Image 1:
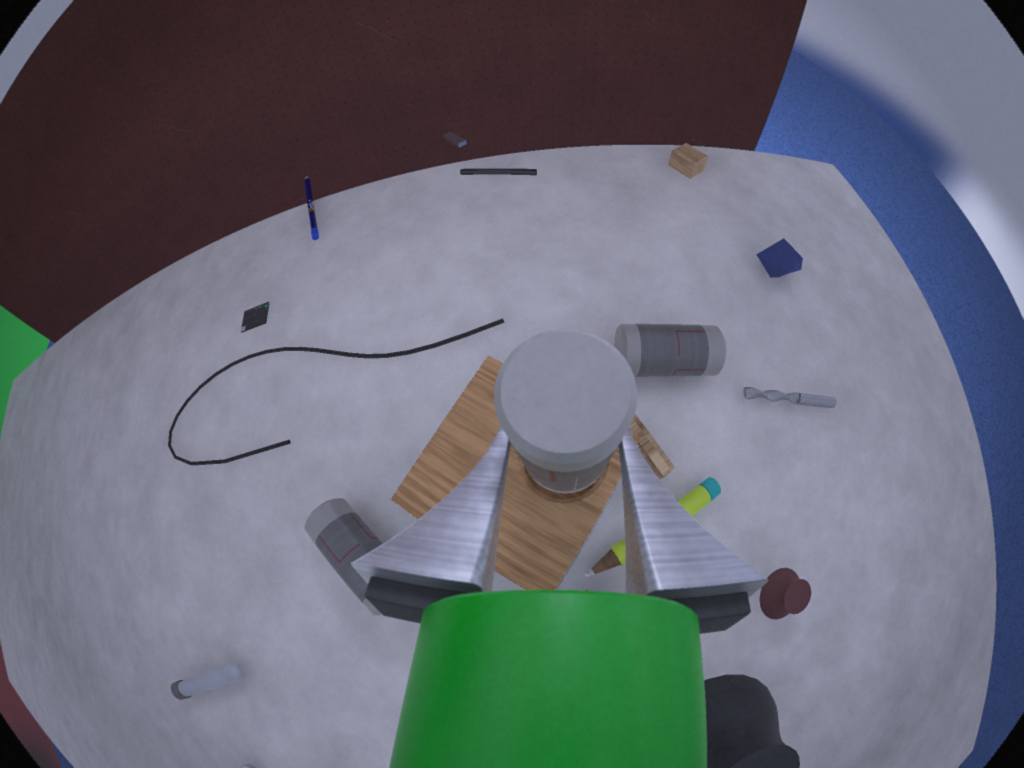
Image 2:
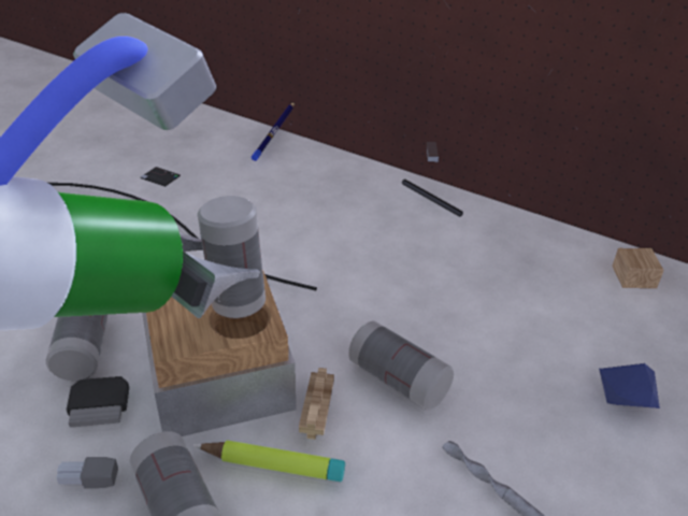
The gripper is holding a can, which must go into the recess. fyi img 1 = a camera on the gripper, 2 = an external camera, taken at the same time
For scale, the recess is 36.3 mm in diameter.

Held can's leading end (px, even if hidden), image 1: (565, 452)
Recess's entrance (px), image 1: (564, 457)
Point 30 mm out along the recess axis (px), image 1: (568, 442)
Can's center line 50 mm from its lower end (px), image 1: (565, 415)
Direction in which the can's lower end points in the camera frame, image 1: [0.13, 0.38, 0.92]
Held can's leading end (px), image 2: (238, 302)
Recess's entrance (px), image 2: (240, 317)
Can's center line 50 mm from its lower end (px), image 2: (230, 237)
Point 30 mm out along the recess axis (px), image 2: (237, 281)
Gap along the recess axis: 12.4 mm
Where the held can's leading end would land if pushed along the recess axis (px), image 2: (240, 317)
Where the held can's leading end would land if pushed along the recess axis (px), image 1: (563, 457)
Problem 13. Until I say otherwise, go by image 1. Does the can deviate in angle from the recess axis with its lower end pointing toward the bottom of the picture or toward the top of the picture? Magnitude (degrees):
0°
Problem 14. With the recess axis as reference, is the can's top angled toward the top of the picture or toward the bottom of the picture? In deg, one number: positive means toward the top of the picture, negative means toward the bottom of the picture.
0
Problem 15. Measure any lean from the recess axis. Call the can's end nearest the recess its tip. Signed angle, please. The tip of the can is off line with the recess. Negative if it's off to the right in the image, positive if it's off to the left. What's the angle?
-3°
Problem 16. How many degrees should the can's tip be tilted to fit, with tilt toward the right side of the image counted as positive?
-3°
